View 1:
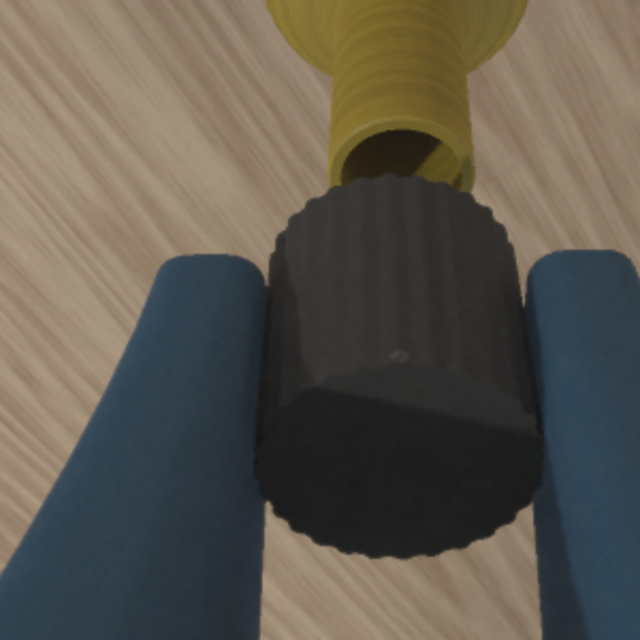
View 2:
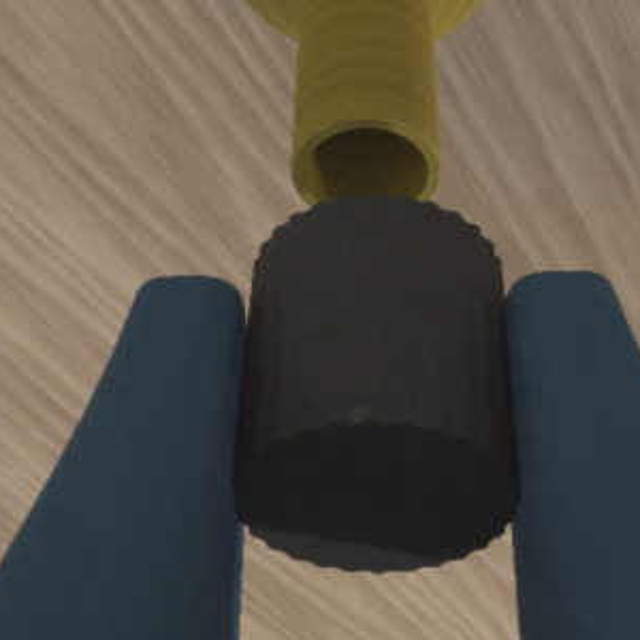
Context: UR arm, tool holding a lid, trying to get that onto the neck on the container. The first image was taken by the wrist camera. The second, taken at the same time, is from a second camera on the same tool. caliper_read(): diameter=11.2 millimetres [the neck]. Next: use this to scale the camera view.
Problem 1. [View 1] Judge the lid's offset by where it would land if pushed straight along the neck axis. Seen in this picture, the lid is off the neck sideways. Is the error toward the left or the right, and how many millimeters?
Toward the left, 1 mm
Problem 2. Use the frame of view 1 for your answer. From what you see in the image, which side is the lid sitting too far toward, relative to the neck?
The left
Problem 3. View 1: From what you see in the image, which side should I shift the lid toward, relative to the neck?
The right
